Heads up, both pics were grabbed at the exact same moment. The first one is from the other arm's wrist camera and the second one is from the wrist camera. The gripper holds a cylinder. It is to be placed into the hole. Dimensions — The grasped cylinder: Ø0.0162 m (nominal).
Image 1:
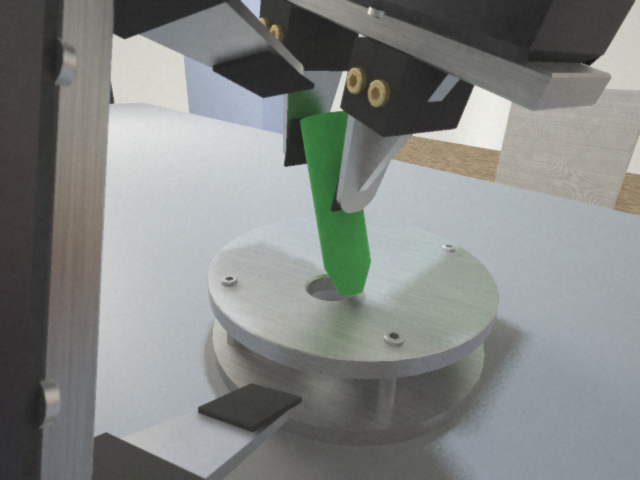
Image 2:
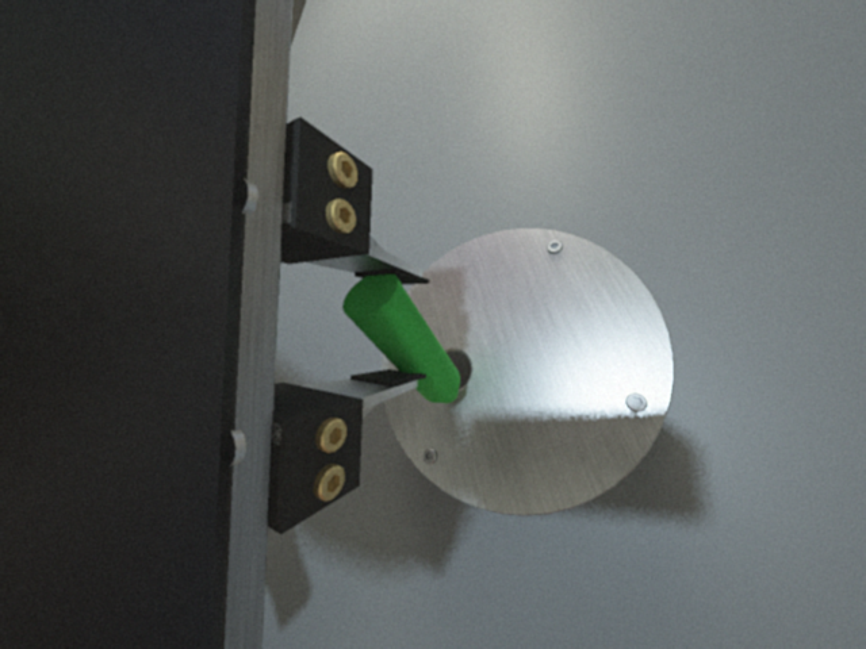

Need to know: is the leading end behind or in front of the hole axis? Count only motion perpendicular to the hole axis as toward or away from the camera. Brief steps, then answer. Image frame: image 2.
Image 2: leading end at (448, 393), hole at (451, 370)
Image 1: leading end at (351, 291), hole at (330, 286)
Let g be the gap along the axis, d the offset away from image 2's camera, and s the offset downward in image 2
s ≈ 9.4 mm
In image 2 it looks -2.4 mm out along the axis: 0.45 g + 0.89 d - 0.08 s = -2.4
In image 1 it looks -1.3 mm out along the axis: 0.86 g - 0.25 d - 0.45 s = -1.3
Solving: g = 2.5 mm, d = -3.1 mm
=> in front
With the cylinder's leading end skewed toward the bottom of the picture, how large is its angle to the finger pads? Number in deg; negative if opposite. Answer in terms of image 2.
35
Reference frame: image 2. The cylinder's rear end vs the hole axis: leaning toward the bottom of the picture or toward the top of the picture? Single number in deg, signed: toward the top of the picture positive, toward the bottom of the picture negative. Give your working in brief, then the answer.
Leading end at (448, 393)
50 mm back along its center line: (386, 315)
If it were straight, that would be at (365, 372)
The difference has a component of 61.9 px toward the top of the picture
At about 3.76 px/mm, that's 61.9 / 3.76 = 16.5 mm
Its rear end leans asin(16.5 / 50) = 19° that way, so its leading end points toward the bottom of the picture
=> 19
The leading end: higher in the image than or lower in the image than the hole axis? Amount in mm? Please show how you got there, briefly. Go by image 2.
Leading end at (448, 393), hole at (451, 370)
Gap along the axis ≈ 2.4 mm
Pushed straight in, it lands at (450, 394)
Its miss has a component of 23.1 px toward the bottom of the picture
Scale that way ≈ 2.46 px/mm
Offset = 23.1 / 2.46 = 9.4 mm
=> 9.4 mm lower
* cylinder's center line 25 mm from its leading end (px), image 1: (340, 220)
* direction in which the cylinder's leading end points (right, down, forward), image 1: [0.16, 0.98, 0.13]
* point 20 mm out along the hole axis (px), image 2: (428, 360)
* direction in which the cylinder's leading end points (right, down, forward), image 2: [0.38, 0.61, 0.70]
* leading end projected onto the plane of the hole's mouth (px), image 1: (351, 297)
